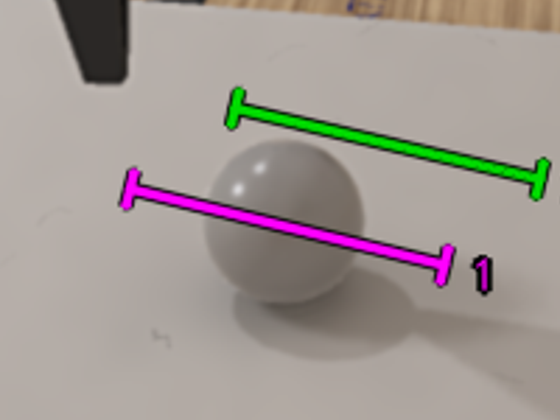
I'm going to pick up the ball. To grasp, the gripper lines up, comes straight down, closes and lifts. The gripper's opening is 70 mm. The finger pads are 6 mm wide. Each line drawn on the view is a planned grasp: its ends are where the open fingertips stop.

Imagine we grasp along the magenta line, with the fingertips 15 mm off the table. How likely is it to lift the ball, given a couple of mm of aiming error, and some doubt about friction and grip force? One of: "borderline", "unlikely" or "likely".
likely
